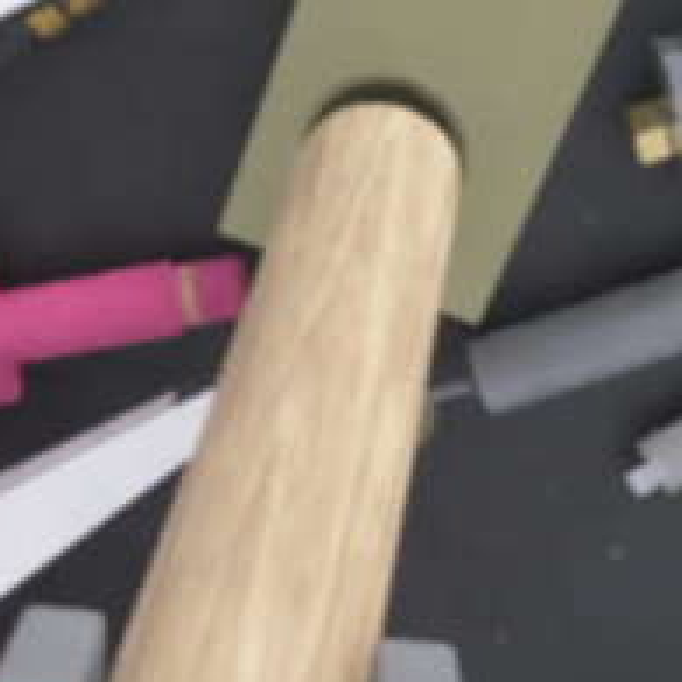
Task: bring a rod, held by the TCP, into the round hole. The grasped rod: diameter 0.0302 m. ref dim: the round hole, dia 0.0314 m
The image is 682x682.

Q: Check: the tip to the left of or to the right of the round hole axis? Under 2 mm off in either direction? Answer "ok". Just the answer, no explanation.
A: ok
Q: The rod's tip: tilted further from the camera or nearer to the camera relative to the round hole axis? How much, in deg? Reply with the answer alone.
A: nearer, 18 degrees
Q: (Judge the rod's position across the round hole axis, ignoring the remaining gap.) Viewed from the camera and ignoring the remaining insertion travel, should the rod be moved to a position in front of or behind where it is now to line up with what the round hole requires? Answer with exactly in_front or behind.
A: behind
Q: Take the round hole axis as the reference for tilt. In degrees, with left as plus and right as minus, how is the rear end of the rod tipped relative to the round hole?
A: +7°
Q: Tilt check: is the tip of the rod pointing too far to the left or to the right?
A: right
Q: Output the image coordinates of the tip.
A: [379, 174]
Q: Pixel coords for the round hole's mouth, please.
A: [378, 162]
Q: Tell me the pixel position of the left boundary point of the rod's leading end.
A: [300, 165]
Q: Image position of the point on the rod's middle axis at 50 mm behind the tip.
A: [332, 350]
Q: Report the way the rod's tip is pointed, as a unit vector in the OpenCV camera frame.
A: [0.18, -0.63, 0.76]
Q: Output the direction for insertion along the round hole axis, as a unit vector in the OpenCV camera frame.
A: [0.06, -0.38, 0.92]
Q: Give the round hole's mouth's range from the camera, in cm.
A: 25.2 cm
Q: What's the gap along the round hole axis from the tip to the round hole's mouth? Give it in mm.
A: Can't tell exactly at this size: roughly 5 to 31 mm. A closer look would settle it.
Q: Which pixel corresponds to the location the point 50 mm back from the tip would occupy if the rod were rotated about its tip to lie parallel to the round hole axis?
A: [374, 268]
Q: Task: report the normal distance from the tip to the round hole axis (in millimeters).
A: 2 mm
